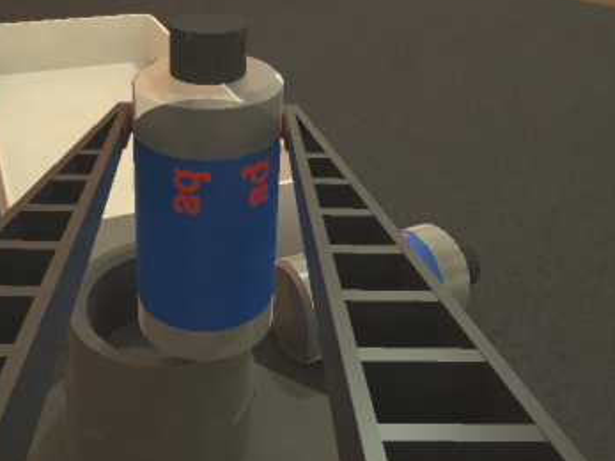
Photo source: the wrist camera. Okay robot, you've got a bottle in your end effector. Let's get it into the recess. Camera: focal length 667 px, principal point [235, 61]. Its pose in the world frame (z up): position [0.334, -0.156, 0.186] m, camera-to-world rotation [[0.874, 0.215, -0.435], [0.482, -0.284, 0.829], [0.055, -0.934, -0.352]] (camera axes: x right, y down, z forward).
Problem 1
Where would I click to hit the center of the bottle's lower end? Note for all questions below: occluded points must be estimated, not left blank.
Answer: [205, 316]
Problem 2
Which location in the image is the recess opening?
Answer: [162, 294]
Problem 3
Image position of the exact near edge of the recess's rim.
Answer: [158, 351]
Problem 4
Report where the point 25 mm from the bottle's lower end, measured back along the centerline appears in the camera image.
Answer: [206, 236]
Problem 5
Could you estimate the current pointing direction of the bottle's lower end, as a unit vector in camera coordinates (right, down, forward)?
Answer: [-0.02, 0.95, 0.32]
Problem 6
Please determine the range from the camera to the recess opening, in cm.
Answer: 20.2 cm
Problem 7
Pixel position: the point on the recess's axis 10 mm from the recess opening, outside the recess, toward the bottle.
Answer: [163, 265]
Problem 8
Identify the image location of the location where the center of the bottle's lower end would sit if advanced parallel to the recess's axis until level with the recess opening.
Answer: [205, 322]
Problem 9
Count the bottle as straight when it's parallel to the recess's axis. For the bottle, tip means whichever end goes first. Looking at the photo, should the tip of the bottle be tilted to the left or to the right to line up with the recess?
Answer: To the left.
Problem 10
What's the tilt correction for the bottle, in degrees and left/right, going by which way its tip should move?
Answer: 1.8° left
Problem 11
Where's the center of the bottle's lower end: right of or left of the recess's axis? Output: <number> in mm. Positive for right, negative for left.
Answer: 12.0
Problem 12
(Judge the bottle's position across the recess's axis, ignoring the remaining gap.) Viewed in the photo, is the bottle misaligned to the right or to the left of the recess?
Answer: Right
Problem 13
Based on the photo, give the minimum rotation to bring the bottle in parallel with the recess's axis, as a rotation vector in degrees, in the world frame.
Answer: [1, 3, 0]
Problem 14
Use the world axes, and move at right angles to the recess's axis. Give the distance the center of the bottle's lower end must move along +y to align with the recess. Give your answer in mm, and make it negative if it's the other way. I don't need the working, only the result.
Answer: 2.8
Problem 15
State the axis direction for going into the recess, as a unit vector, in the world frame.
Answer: [0.00, 0.00, -1.00]
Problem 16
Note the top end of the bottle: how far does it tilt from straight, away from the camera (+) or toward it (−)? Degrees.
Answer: 2.1°
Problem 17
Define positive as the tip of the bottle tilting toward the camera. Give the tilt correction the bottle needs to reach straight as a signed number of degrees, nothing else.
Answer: -2.1
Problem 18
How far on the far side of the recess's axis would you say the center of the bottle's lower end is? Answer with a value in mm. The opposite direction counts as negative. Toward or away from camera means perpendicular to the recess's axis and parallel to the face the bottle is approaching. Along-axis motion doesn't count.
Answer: -10.7
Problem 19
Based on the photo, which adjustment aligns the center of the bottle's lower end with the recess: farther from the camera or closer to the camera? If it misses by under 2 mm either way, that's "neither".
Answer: farther
